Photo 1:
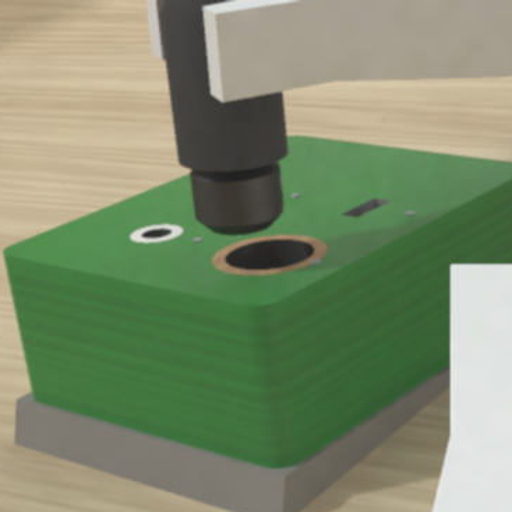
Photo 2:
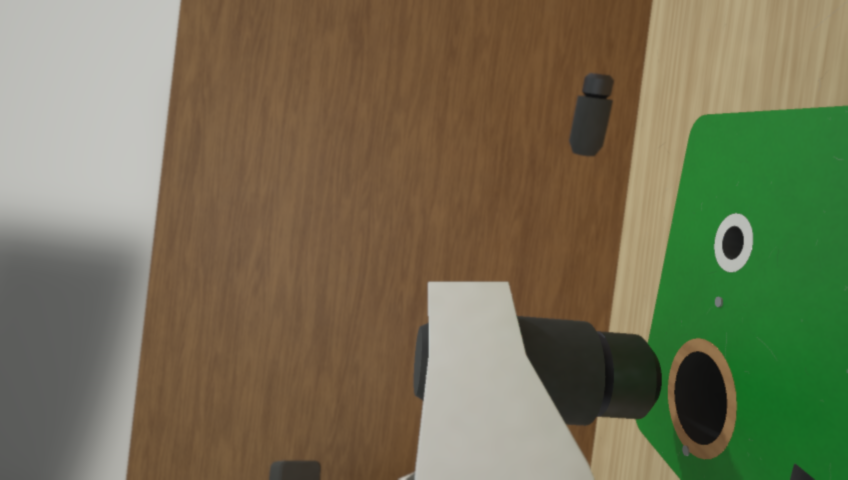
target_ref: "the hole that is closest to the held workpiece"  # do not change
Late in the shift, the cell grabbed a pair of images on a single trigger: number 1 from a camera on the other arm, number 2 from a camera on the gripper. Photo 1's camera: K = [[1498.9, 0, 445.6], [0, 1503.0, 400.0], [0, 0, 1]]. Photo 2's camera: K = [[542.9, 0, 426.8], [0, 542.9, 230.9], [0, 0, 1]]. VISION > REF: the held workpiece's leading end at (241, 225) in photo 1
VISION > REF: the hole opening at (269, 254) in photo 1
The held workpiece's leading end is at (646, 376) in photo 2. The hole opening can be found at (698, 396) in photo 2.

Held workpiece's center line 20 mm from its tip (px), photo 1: (230, 125)
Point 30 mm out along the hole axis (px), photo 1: (251, 108)
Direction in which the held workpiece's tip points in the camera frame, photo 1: [0.05, 0.91, 0.42]
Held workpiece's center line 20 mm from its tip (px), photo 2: (555, 370)
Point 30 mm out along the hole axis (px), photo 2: (554, 384)
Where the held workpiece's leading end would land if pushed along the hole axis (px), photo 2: (682, 379)
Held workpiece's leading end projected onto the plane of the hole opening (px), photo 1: (246, 264)
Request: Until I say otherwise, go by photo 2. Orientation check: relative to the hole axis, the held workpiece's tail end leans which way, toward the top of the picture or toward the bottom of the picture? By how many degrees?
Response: Down, 1°
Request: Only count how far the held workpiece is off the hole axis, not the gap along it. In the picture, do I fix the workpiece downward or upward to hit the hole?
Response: Fix it downward in the picture.
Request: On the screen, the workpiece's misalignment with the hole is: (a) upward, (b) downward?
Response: (a) upward
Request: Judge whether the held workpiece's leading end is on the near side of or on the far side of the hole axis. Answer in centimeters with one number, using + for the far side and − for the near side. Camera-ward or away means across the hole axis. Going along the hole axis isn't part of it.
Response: 0.56
